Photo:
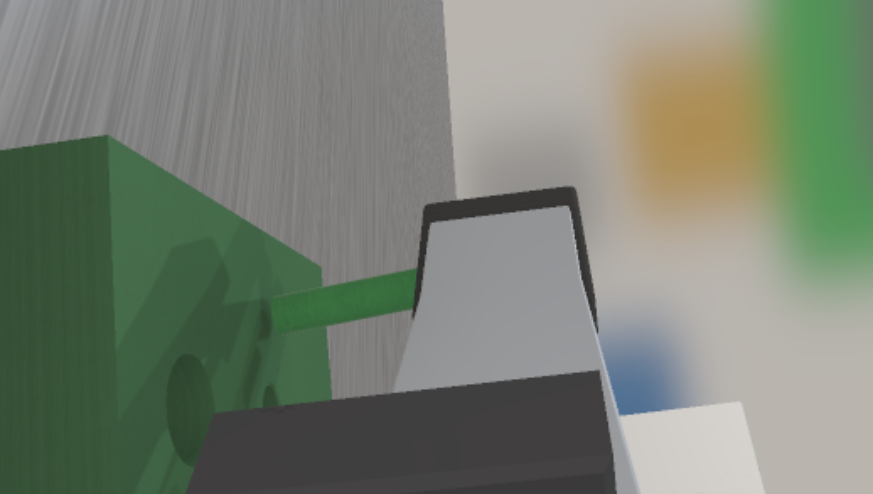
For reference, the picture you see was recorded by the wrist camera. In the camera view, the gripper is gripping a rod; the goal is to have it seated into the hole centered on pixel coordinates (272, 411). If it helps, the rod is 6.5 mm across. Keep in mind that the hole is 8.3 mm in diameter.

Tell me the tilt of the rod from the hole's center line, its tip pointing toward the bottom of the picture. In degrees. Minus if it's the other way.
3.7
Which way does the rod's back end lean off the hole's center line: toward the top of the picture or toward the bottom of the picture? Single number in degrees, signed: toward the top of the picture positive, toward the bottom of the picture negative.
3.7
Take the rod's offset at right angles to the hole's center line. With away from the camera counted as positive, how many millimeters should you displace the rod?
-2.0 mm
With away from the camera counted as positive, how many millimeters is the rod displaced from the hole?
2.0 mm
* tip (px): [278, 315]
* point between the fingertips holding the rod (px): [508, 253]
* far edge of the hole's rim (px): [281, 408]
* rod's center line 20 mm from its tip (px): [396, 292]
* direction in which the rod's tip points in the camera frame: [-0.98, 0.20, 0.06]
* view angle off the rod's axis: 71.8°
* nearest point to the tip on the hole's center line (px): [284, 409]
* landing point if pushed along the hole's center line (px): [267, 317]
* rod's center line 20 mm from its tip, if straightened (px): [398, 300]
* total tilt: 3.7°
